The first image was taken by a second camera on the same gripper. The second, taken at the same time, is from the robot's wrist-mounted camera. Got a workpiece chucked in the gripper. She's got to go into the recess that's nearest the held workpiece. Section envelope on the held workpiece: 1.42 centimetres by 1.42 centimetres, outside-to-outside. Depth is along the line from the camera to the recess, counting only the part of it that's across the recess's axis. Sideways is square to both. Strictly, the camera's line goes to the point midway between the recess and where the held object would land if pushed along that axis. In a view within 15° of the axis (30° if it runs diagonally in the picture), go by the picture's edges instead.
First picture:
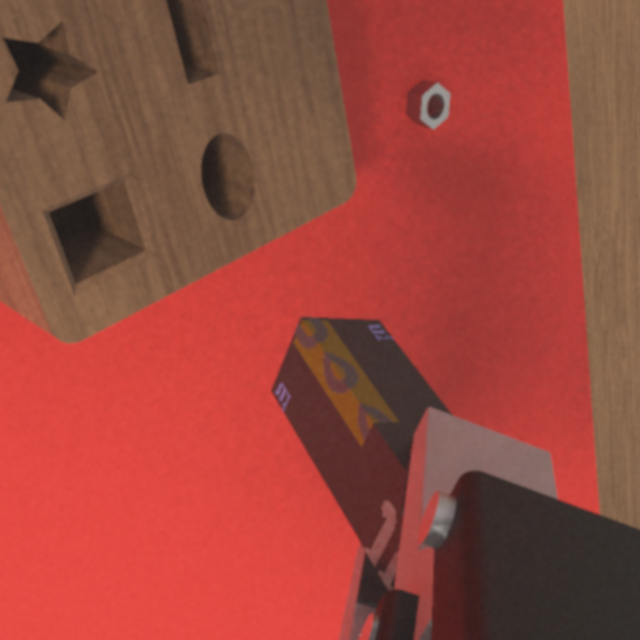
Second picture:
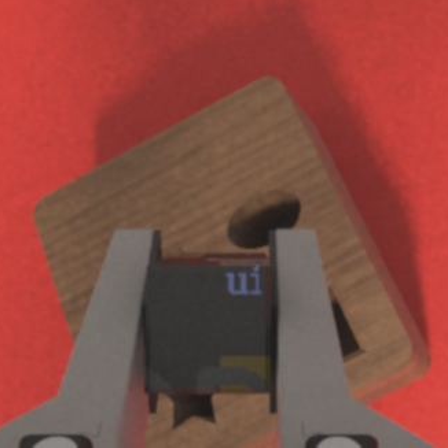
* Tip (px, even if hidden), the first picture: (324, 352)
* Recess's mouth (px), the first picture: (104, 234)
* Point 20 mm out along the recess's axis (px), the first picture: (159, 261)
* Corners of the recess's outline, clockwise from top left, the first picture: (52, 214), (128, 182), (150, 252), (79, 286)
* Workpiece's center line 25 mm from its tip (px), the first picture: (397, 460)
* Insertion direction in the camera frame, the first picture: [-0.76, -0.30, 0.57]
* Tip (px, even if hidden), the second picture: (224, 294)
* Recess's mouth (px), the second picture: (314, 331)
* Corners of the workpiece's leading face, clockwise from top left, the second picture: (187, 256), (261, 256), (262, 333), (186, 333)
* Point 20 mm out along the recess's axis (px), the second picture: (292, 321)
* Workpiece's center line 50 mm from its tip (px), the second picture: (210, 325)
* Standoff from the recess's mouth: 68 mm
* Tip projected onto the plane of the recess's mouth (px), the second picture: (317, 334)
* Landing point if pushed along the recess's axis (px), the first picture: (99, 238)
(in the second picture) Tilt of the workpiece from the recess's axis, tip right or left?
Left
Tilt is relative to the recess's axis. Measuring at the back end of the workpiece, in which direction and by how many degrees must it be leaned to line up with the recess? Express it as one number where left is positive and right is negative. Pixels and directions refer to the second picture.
+17°
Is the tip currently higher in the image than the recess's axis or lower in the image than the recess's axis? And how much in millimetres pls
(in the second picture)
Lower, 1 mm
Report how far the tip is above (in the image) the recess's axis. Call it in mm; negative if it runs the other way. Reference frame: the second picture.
-1
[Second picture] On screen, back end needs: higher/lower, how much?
Higher, 12°
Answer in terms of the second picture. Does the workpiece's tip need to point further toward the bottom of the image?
Yes
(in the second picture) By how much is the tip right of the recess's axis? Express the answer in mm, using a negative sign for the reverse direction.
+1
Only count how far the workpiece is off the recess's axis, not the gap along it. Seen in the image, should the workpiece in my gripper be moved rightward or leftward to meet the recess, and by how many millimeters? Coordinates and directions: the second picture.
Leftward, 1 mm
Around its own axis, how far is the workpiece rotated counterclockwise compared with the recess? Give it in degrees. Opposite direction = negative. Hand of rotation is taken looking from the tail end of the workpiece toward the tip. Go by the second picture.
-26
